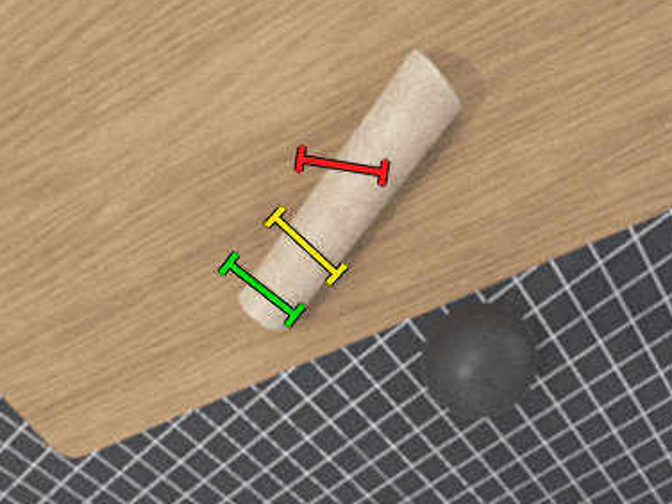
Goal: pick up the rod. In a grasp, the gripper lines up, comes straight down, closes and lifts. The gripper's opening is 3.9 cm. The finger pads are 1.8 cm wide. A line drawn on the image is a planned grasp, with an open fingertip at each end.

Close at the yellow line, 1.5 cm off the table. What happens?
It's held firmly, and lifts cleanly.
